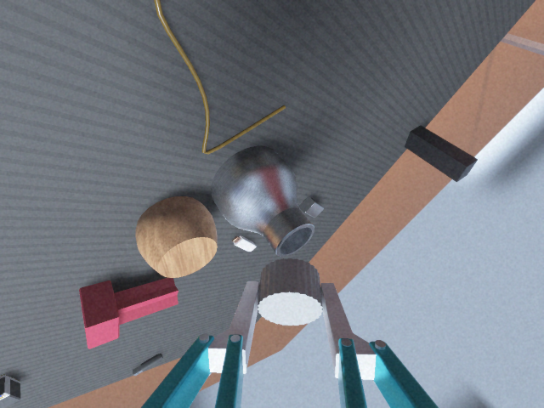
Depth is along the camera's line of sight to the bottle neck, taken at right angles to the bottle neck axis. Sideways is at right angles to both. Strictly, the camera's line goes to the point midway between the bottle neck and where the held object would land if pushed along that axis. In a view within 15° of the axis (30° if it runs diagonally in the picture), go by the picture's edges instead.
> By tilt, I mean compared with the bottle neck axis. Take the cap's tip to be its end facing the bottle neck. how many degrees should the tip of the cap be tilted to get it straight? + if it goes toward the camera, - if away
+24°

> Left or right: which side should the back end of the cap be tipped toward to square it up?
Right

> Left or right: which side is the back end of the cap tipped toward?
Left

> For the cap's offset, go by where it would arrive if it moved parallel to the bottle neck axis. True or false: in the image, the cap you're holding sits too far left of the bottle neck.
True
